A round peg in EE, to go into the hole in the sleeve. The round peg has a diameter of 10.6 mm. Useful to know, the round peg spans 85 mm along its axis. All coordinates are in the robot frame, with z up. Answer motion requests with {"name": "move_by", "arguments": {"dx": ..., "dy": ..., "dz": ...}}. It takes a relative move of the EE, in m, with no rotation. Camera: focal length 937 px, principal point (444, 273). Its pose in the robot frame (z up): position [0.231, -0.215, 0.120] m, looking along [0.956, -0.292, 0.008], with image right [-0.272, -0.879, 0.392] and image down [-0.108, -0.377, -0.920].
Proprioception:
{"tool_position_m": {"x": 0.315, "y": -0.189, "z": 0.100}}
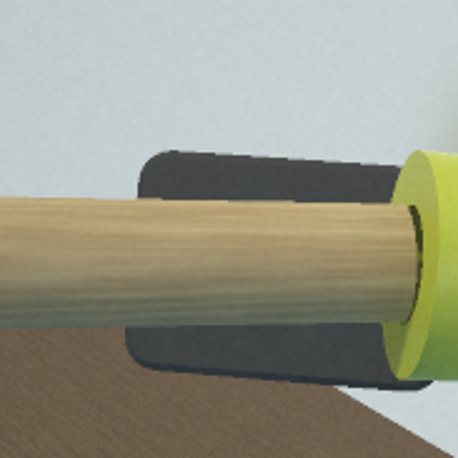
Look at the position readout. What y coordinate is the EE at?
-0.189 m

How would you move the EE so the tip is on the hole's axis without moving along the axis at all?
{"name": "move_by", "arguments": {"dx": 0.000, "dy": 0.000, "dz": 0.000}}
